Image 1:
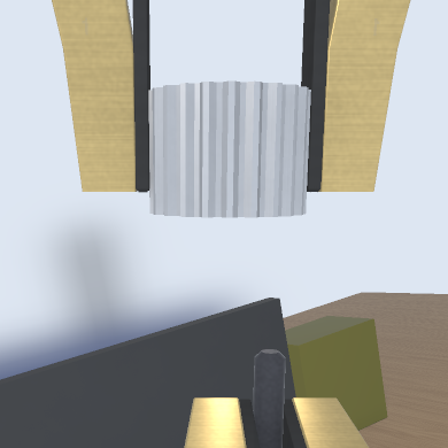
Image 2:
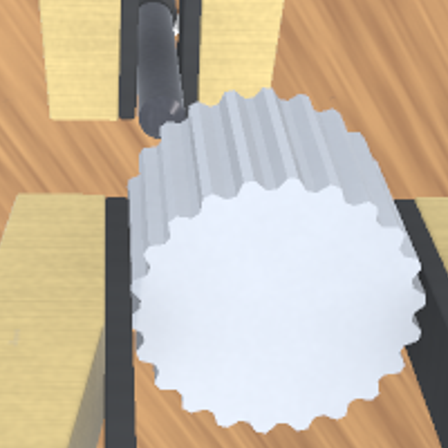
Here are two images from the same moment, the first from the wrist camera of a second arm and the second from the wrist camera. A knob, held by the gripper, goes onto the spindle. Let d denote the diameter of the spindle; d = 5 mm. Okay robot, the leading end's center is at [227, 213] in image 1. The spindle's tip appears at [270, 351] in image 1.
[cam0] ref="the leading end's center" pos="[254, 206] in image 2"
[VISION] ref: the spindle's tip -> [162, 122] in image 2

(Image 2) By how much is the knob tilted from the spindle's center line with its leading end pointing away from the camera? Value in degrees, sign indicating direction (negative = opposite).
0
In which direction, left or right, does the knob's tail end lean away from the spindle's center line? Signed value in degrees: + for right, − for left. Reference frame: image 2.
0
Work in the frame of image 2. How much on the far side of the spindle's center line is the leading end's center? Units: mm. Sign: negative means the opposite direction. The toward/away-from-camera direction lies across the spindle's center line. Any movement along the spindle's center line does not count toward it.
-0.5
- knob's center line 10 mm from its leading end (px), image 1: [228, 144]
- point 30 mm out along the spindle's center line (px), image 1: [276, 158]
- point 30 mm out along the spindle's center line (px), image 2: [175, 269]
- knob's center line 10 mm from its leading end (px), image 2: [266, 263]
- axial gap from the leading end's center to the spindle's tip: 22.0 mm
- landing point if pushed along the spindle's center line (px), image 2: [232, 107]
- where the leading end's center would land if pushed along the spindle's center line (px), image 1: [225, 354]
